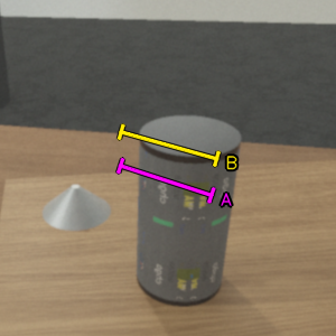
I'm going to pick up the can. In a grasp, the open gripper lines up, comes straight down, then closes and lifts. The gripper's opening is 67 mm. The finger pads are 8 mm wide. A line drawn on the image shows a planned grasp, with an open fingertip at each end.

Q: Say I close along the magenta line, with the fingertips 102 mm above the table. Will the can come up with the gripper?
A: No
